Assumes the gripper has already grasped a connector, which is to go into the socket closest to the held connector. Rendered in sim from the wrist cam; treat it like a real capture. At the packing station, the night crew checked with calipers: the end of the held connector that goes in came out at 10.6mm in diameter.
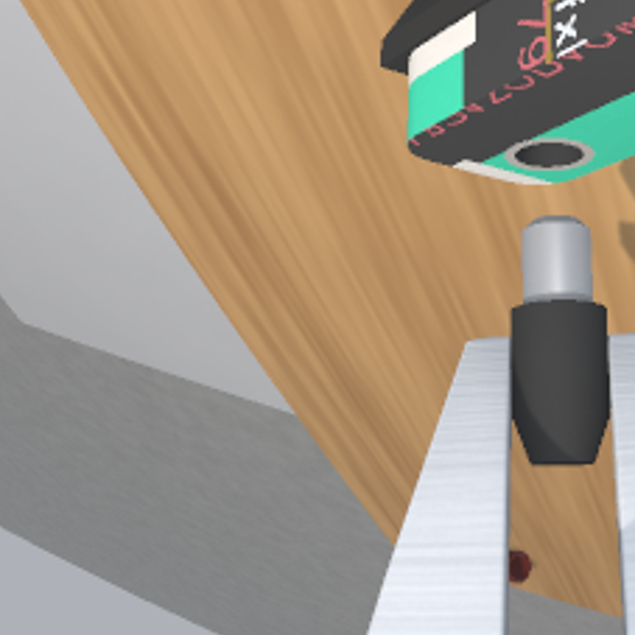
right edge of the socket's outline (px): x=584, y=154
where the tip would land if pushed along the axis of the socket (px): x=553, y=141
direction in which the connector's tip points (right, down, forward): [-0.03, -0.98, 0.21]
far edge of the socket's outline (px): x=549, y=167
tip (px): x=555, y=222
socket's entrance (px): x=549, y=155
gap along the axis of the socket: 13.5 mm
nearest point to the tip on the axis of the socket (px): x=551, y=233
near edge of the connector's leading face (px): x=555, y=214
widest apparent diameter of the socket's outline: 69 px
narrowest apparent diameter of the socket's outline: 25 px
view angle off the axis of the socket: 68.7°
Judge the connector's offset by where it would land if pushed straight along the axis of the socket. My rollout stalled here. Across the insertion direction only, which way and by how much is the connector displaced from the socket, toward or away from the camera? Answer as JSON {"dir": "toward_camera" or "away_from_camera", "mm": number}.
{"dir": "toward_camera", "mm": 6.1}
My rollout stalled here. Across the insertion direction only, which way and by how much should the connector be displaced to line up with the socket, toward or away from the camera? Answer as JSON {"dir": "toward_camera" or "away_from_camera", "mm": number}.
{"dir": "away_from_camera", "mm": 6.1}
